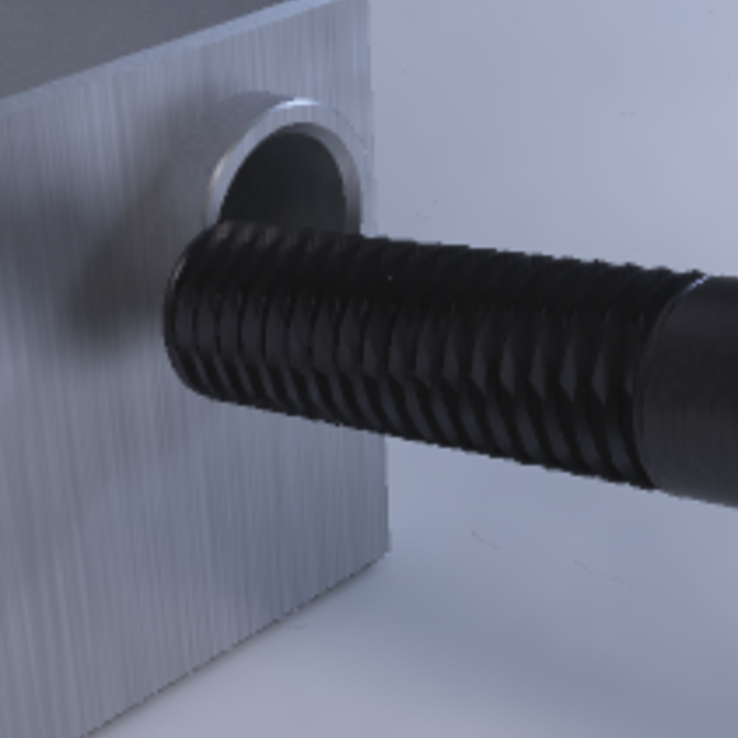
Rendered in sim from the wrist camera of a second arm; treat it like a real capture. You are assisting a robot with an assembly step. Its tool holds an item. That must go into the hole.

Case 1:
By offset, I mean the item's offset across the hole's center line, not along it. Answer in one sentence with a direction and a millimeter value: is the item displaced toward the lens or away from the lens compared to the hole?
It is displaced 8.5 mm toward the lens.

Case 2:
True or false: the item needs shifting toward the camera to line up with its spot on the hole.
False

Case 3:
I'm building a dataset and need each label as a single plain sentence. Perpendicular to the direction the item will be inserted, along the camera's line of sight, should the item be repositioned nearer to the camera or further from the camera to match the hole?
It should be repositioned further from the camera.

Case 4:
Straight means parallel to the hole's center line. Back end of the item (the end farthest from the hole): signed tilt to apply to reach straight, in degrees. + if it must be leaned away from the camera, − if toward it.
2°

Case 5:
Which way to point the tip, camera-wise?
Toward the camera.

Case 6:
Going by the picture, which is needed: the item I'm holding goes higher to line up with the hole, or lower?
higher

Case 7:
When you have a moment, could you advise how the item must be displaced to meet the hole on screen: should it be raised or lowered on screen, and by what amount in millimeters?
Raised, 10.0 mm

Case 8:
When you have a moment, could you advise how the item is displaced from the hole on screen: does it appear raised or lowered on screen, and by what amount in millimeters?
Lowered, 10.0 mm

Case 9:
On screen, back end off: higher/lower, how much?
Higher, 5°

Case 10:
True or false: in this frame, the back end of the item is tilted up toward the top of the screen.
True

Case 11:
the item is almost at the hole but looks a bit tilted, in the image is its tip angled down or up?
its tip is angled down.
